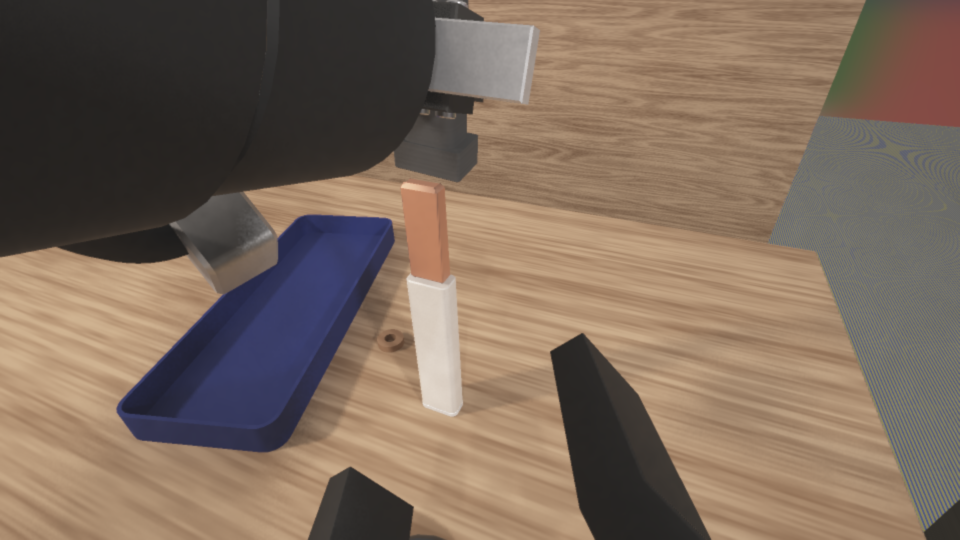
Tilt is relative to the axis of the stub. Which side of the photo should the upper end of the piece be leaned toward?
The left.
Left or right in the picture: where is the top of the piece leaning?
Right
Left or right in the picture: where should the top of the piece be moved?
Left
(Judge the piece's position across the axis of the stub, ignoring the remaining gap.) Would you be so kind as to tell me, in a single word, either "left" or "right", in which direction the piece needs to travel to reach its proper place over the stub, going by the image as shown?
left
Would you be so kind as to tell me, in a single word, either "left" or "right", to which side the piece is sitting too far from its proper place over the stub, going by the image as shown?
right
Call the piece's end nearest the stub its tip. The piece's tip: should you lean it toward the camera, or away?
toward
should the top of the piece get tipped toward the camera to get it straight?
no
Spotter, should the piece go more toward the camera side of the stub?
No
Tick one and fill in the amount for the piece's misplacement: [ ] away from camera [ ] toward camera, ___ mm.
Toward camera, 9.0 mm
